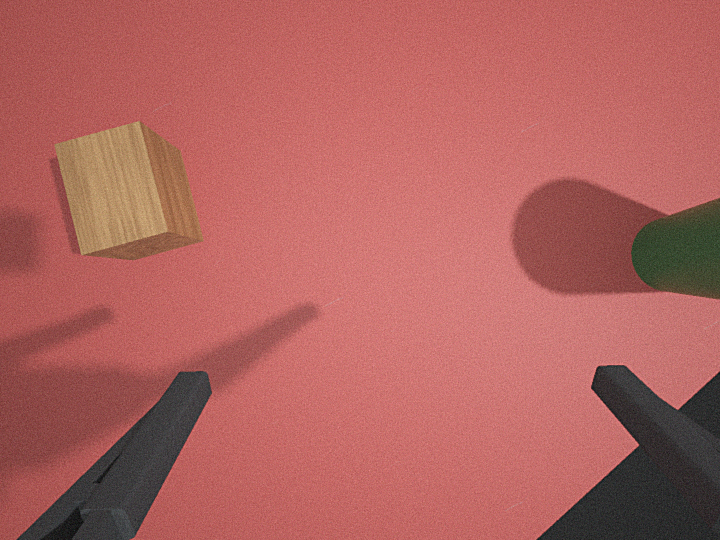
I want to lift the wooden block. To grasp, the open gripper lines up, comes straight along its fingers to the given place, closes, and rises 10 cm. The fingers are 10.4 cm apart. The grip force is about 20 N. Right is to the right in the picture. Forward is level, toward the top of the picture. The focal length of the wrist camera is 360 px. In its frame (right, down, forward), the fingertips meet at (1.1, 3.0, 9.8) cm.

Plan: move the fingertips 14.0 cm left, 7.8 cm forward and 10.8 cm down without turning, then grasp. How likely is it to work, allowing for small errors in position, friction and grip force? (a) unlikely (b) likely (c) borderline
b

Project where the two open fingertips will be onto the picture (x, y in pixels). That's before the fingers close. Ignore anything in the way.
(52, 196) and (229, 192)

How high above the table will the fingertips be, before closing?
1.8 cm

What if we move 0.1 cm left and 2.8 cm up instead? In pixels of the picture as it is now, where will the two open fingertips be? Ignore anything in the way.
(145, 421) and (680, 414)

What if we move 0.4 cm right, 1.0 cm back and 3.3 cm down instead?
(258, 384) and (546, 380)

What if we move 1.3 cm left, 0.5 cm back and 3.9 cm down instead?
(218, 366) and (491, 362)
